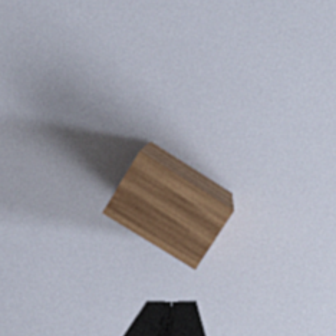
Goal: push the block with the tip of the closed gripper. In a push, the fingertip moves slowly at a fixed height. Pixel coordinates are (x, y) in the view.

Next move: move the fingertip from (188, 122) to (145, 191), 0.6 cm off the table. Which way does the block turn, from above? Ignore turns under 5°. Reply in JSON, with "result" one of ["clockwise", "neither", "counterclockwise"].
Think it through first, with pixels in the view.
In the view, it goes mostly down.
The center of mass is at (171, 202). Projected to the push's height, it's at (174, 196).
The push's line passes left of the center of mass.
Pushing down, left of the center of mass, turns it counterclockwise.
Answer: {"result": "counterclockwise"}
